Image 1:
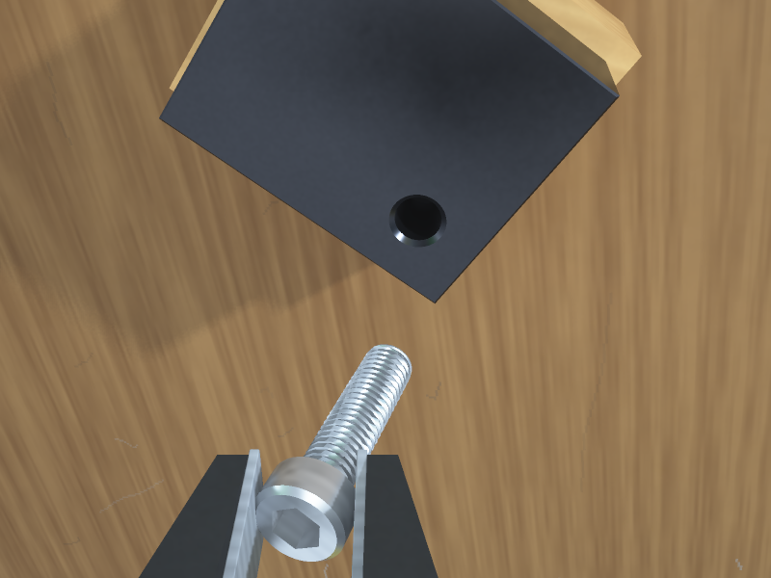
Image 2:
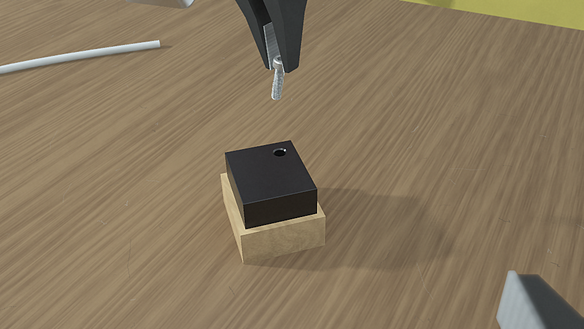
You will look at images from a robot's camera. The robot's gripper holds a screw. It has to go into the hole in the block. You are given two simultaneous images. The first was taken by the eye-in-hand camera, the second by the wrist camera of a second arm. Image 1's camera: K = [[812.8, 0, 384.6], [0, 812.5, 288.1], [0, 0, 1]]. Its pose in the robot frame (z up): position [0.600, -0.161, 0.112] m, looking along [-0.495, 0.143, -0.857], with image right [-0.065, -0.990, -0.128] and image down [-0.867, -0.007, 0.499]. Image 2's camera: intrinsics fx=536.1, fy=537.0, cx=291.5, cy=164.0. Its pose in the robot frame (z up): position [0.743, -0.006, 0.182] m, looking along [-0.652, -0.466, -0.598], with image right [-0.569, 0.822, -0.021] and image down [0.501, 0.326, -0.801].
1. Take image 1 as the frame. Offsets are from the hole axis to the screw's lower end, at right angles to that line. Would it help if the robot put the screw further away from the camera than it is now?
Yes
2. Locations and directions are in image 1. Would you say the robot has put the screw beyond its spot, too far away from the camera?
No
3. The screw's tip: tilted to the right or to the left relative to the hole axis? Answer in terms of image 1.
right
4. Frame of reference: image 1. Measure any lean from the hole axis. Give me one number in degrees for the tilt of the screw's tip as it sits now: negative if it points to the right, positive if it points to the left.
-11.0°
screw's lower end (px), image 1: x=389, y=363
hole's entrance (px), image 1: x=417, y=221
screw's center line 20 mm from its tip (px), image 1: x=310, y=503
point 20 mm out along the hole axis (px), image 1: x=401, y=295
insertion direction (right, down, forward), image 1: [0.13, -0.50, 0.86]
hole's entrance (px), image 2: x=279, y=152
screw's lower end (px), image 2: x=276, y=97
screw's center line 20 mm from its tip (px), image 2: x=280, y=63
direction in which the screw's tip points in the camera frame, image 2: [-0.13, 0.72, 0.69]
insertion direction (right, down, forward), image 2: [0.02, 0.80, 0.60]
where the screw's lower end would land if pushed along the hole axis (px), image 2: x=278, y=152
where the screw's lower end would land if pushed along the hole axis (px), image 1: x=420, y=217
